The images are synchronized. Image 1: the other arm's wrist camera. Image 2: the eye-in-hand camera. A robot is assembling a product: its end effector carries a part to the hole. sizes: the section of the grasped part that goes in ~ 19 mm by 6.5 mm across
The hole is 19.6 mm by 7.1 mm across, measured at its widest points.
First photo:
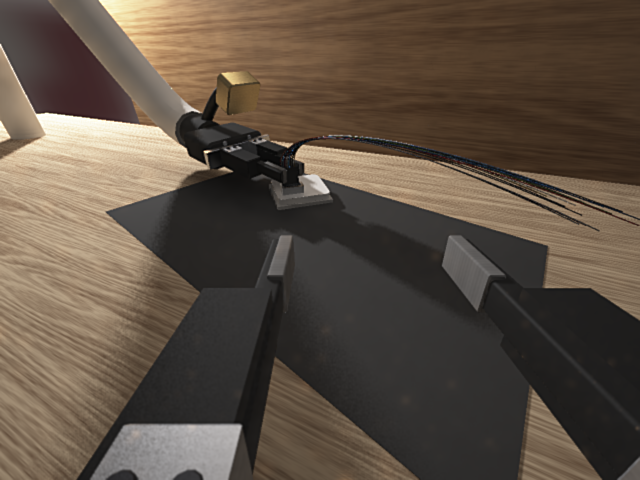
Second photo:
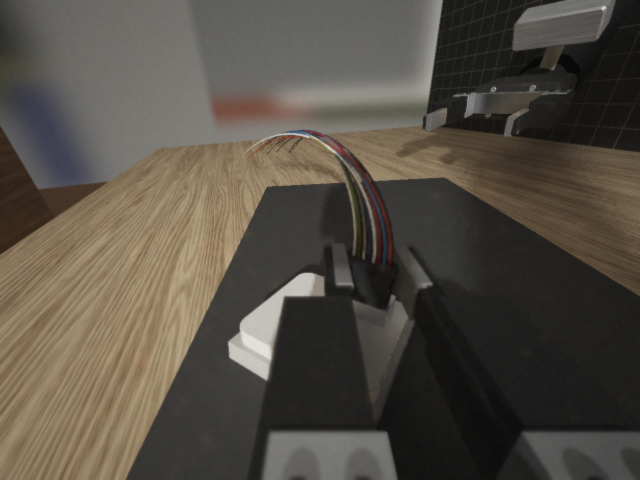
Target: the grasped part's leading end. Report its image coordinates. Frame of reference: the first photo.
(290, 183)

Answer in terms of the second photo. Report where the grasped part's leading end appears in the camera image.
(365, 295)

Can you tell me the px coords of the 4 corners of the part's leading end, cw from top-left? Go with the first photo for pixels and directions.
(281, 183), (298, 180), (299, 182), (282, 186)

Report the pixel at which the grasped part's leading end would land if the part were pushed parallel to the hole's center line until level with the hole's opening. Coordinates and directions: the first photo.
(290, 184)

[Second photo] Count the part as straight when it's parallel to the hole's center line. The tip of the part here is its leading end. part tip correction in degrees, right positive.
4

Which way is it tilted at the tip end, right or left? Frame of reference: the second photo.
left

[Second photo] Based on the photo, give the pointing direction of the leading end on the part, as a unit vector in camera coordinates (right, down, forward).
[-0.04, 0.84, 0.53]

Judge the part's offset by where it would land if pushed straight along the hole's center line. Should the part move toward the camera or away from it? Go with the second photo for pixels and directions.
away

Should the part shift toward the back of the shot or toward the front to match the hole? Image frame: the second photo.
Toward the back

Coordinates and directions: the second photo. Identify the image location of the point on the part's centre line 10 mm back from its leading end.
(368, 276)

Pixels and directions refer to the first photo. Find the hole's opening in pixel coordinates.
(292, 184)

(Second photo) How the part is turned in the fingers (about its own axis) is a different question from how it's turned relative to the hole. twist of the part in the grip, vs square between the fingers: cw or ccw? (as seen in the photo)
cw

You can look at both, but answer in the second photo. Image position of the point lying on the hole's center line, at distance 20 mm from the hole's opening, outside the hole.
(367, 252)

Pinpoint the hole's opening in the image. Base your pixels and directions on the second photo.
(363, 294)

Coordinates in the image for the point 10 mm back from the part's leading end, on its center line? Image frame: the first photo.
(288, 174)

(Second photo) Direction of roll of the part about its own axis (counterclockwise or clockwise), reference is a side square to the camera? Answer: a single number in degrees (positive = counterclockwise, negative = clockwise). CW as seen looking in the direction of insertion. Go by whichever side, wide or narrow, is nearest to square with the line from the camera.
-17

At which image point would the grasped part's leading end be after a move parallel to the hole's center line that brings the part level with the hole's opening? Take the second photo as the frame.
(365, 298)

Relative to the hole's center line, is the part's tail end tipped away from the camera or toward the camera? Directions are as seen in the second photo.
toward

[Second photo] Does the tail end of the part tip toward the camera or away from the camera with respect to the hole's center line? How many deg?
6 degrees toward

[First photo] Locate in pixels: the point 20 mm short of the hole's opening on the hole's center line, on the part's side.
(291, 167)

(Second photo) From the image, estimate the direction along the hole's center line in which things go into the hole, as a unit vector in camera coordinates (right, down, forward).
[0.00, 0.90, 0.43]
